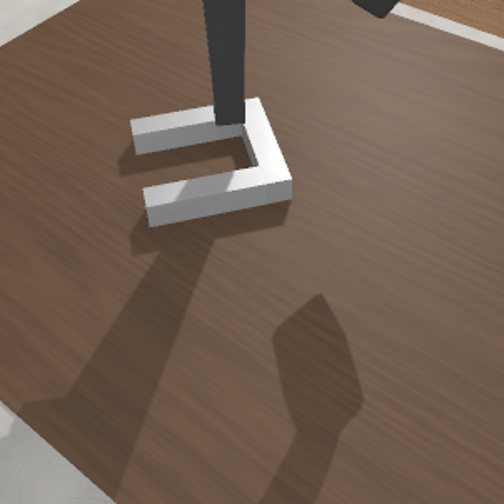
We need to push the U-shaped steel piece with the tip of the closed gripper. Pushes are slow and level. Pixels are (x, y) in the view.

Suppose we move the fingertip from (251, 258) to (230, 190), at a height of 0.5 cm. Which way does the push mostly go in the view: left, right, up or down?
up

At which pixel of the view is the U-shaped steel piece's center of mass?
(219, 155)

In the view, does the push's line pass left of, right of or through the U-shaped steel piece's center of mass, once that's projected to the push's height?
Through it

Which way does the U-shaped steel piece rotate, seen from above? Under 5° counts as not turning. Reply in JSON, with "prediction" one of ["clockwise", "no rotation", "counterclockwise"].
{"prediction": "no rotation"}
